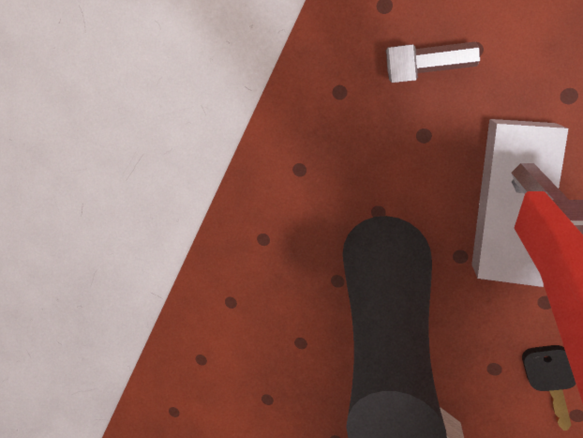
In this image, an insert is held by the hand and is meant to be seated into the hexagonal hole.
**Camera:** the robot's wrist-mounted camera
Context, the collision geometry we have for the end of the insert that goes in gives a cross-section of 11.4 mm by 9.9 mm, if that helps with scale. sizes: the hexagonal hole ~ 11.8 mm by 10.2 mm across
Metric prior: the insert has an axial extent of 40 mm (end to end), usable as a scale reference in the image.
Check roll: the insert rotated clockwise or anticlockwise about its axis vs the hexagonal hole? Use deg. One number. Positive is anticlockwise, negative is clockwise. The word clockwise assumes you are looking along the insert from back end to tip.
0

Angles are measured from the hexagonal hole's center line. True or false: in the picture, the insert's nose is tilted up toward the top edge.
True

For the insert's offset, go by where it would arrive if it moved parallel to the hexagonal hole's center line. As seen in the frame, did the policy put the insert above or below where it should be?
Above

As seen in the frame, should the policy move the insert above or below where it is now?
Below

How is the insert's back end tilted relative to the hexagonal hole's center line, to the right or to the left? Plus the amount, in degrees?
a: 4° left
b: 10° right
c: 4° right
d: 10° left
b

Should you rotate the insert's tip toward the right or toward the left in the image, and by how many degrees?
Toward the right, 10°
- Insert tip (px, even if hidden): (523, 172)
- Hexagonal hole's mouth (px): (524, 183)
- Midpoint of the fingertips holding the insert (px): (561, 211)
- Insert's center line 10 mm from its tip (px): (536, 186)
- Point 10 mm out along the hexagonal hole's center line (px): (533, 190)
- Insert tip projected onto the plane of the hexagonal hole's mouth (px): (513, 163)
